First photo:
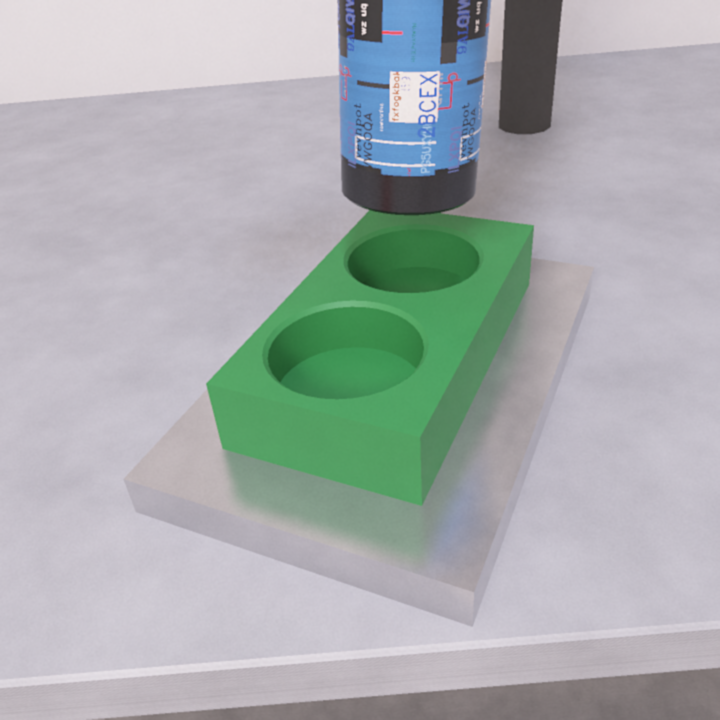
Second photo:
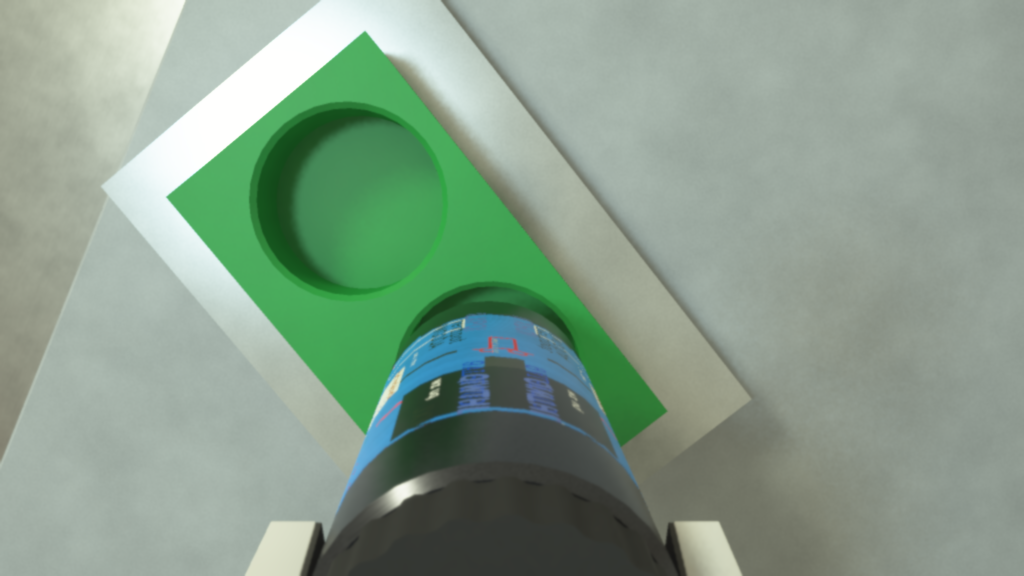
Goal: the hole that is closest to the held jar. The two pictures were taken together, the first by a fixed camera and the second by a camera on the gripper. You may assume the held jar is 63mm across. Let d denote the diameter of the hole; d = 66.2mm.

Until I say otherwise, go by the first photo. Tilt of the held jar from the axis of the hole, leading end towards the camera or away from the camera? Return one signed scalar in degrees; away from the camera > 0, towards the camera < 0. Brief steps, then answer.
If it were straight, the held jar would be seen about 66° from end-on
It's seen about 71° from end-on
Its rear end leans 71 - 66 = 5° away from the camera, so its leading end points towards the camera
So: -5
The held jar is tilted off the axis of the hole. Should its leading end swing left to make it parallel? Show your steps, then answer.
Leading end at (408, 192)
50 mm back along its center line: (411, 80)
If it were straight, that would be at (404, 83)
The difference has a component of 6.7 px right
At about 2.32 px/mm, that's 6.7 / 2.32 = 2.9 mm
Its rear end leans asin(2.9 / 50) = 3° that way, so its leading end points left
So: no
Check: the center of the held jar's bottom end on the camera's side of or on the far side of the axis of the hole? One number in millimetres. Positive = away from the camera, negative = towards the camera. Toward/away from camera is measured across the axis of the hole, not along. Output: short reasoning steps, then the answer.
The first photo: leading end at (408, 192), hole at (412, 256)
The second photo: leading end at (488, 397), hole at (491, 377)
Let g be the gap along the axis, d the offset away from the first photo's camera, and s the offset to the right in the first photo
s ≈ -1.4 mm
In the first photo it looks 29.8 mm out along the axis: 0.88 g + 0.48 d = 29.8
In the second photo it looks -0.1 mm across the axis (right is positive): 0.92 d - 0.39 s = -0.1
Solving: g = 34.2 mm, d = -0.7 mm
So: -0.7
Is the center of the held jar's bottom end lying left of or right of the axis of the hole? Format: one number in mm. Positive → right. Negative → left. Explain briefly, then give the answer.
Leading end at (408, 192), hole at (412, 256)
Gap along the axis ≈ 34.5 mm
Pushed straight in, it lands at (410, 256)
Its miss has a component of 2.9 px left
Scale that way ≈ 2.0 px/mm
Offset = 2.9 / 2.0 = 1.4 mm
So: -1.4
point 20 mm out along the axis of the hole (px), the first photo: (411, 219)
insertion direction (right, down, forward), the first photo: [0.07, 0.80, 0.60]
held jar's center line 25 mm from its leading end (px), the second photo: (489, 426)
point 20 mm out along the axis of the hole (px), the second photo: (489, 391)
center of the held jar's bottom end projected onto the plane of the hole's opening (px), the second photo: (491, 373)
